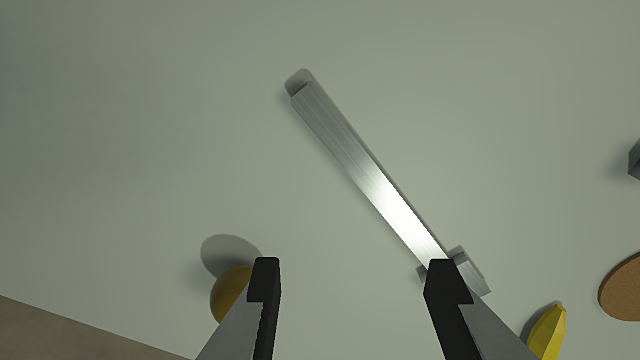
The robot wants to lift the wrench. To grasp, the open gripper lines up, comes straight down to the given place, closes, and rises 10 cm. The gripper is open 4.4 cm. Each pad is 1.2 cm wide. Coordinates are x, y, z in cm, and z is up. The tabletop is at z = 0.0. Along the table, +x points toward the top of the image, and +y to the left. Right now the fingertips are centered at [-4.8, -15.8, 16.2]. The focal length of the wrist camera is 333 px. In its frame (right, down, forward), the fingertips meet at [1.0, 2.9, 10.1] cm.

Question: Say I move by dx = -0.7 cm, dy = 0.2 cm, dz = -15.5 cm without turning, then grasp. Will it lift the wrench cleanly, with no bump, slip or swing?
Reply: No

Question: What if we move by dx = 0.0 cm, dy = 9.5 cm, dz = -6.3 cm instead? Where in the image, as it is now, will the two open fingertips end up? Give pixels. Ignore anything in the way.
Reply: [93, 177] and [187, 178]

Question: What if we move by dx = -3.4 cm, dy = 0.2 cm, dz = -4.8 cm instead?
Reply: [291, 256] and [383, 256]
